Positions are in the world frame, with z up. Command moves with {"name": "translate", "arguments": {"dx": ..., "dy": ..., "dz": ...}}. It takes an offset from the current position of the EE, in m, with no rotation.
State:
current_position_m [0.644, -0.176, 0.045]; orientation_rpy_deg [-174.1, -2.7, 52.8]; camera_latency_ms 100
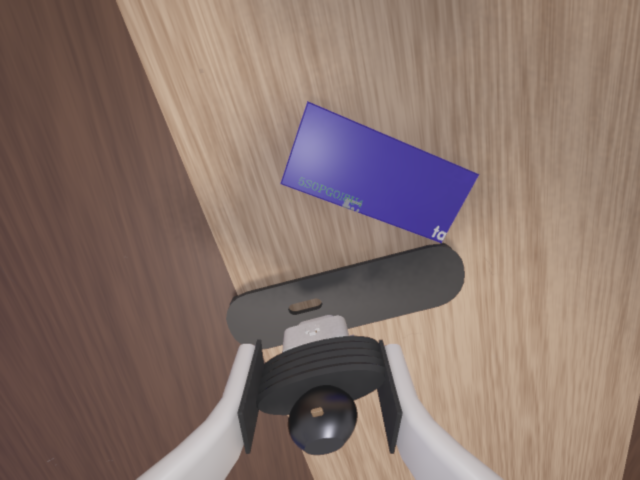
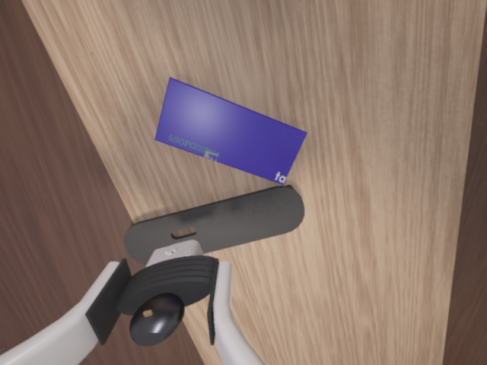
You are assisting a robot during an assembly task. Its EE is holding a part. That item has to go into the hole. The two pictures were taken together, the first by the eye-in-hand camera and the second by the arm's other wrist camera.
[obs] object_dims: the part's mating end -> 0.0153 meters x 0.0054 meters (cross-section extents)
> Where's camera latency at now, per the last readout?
100 ms
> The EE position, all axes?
[0.644, -0.176, 0.045]
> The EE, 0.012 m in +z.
{"name": "translate", "arguments": {"dx": 0.000, "dy": 0.000, "dz": 0.012}}
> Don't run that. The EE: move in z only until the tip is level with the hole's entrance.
{"name": "translate", "arguments": {"dx": 0.000, "dy": 0.000, "dz": -0.020}}
